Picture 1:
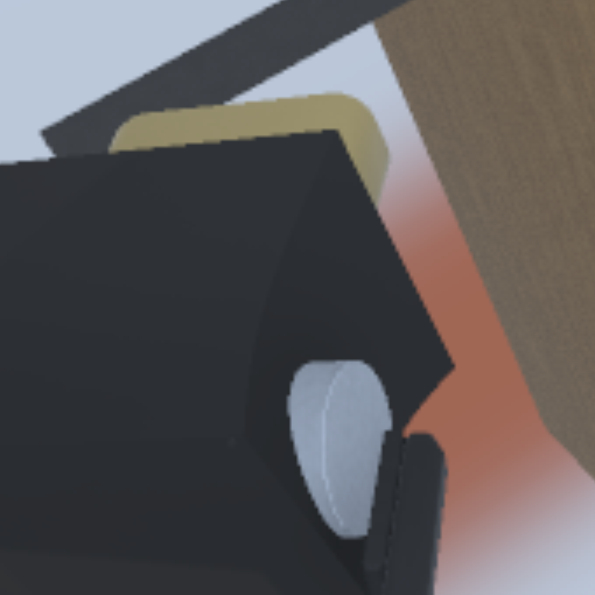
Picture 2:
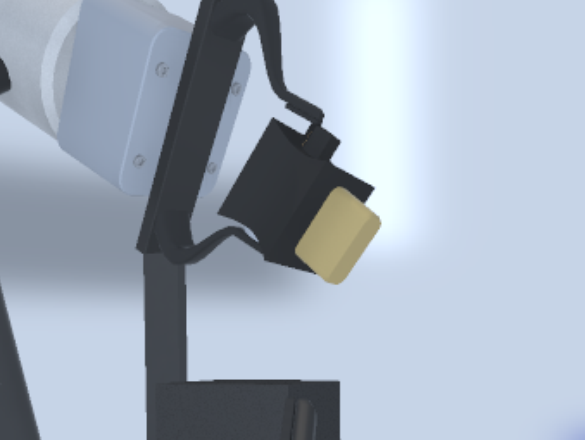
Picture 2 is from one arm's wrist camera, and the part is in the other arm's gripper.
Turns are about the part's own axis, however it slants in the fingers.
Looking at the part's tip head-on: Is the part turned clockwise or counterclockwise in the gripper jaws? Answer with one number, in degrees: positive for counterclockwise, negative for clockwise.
-11
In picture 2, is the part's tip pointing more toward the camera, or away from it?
Toward
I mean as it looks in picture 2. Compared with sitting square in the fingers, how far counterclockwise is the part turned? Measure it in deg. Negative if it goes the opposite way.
-11
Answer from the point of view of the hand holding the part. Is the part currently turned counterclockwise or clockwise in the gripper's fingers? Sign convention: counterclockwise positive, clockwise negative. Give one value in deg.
11
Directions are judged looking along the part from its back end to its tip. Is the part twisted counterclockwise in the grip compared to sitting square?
Yes
